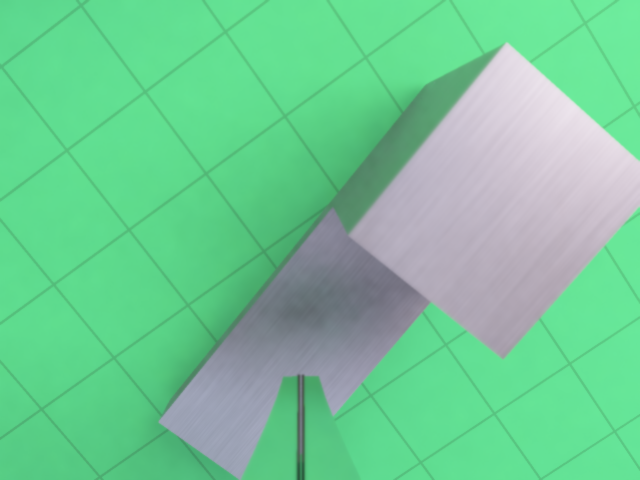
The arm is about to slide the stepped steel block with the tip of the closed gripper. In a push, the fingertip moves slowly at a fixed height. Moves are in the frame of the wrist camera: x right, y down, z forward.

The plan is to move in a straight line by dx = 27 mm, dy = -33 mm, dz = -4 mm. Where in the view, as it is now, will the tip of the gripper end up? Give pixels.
[419, 255]

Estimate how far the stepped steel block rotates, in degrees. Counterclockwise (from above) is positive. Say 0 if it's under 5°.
0

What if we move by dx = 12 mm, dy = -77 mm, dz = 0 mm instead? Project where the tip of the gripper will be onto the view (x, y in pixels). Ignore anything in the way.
[350, 67]

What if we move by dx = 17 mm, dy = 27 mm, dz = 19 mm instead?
[364, 471]

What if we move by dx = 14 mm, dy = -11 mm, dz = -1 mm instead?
[360, 345]

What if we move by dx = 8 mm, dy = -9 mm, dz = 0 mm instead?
[333, 353]
